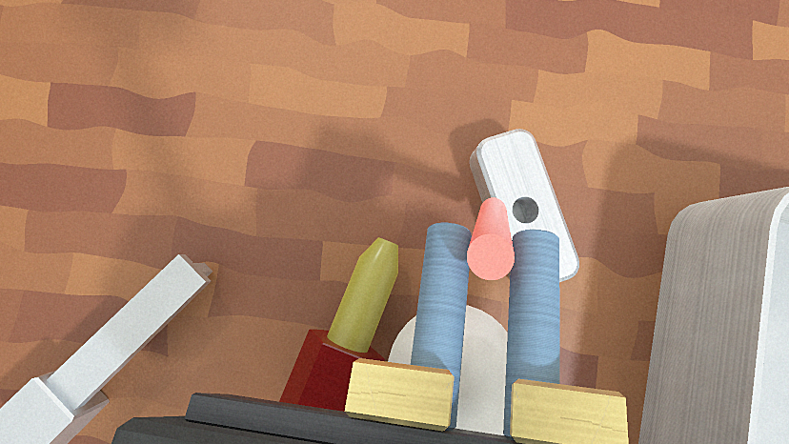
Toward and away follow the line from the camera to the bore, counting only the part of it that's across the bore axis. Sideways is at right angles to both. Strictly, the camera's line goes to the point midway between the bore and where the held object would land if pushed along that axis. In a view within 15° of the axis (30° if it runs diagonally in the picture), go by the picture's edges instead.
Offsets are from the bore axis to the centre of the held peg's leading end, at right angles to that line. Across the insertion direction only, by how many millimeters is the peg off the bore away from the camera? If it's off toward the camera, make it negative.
-13.1 mm
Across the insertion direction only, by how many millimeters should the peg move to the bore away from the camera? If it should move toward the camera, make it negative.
+13.1 mm
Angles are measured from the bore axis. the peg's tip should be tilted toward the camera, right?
yes
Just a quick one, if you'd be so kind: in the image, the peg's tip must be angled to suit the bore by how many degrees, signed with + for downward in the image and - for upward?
+7°
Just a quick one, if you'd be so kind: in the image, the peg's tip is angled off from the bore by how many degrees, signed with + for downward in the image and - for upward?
-7°
